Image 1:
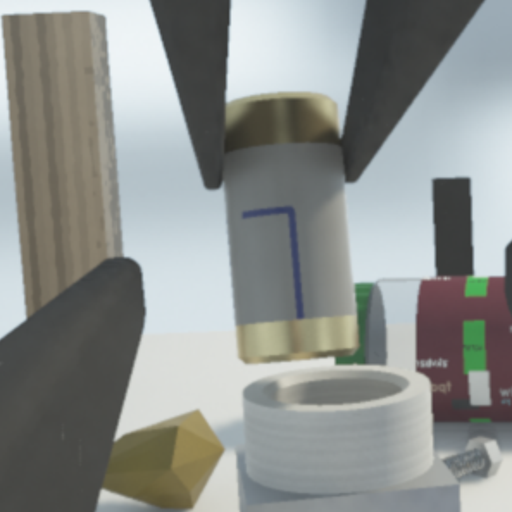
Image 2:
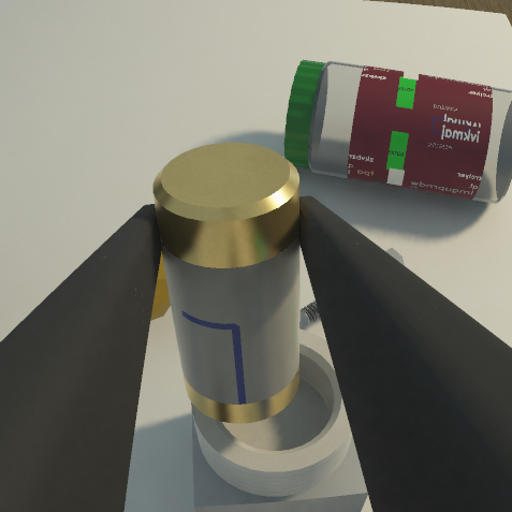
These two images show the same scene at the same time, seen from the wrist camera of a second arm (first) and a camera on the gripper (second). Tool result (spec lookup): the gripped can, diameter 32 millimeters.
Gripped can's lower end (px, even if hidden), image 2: (242,383)
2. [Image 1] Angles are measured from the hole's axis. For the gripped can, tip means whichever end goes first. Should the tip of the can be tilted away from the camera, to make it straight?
Yes
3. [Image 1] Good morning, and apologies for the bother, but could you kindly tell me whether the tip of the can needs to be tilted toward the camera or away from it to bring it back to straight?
Away
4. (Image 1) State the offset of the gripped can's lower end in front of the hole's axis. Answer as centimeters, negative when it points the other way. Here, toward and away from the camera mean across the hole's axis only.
0.11
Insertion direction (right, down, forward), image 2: [0.01, 0.72, 0.69]
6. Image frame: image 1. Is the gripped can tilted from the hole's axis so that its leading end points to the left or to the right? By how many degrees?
Right, 1.9°
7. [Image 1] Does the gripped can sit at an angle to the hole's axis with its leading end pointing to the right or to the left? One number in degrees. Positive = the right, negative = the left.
1.9
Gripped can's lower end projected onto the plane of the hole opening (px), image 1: (300,389)
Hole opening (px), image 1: (336,386)
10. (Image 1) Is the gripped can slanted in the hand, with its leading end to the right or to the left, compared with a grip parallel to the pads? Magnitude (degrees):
Right, 1.2°
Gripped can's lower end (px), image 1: (299,359)
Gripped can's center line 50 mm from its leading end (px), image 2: (230,240)
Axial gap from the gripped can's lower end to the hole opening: 0.80 cm
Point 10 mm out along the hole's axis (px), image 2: (275,377)
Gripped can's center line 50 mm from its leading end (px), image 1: (283,170)
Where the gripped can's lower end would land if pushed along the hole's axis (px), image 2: (243,396)
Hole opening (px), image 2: (275,394)
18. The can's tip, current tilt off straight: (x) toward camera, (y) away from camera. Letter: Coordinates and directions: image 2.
x
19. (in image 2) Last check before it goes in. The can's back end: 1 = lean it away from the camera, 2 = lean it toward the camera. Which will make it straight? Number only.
2
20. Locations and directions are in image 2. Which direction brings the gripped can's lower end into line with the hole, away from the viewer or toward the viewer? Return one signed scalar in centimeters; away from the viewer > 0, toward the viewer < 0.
0.06
